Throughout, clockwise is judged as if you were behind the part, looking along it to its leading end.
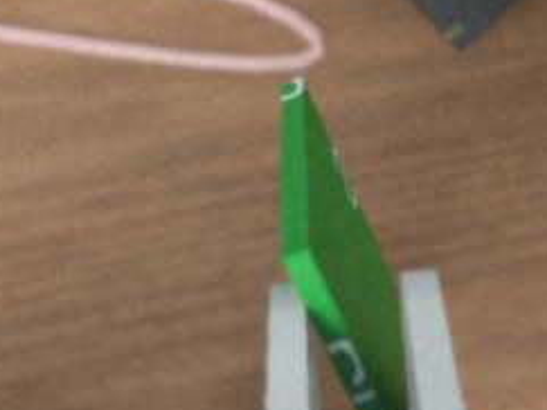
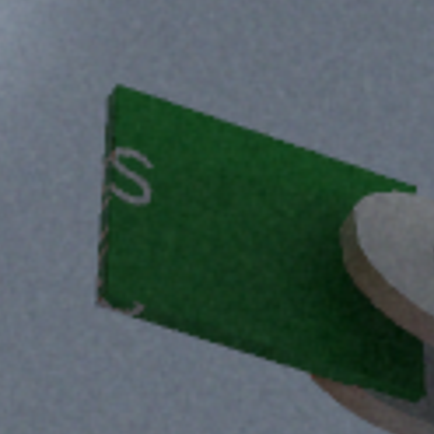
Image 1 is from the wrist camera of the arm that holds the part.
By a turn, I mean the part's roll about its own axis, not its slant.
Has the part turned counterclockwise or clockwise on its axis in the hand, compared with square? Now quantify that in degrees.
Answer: 17 degrees counterclockwise
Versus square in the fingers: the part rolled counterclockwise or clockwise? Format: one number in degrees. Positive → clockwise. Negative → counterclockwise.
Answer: -17
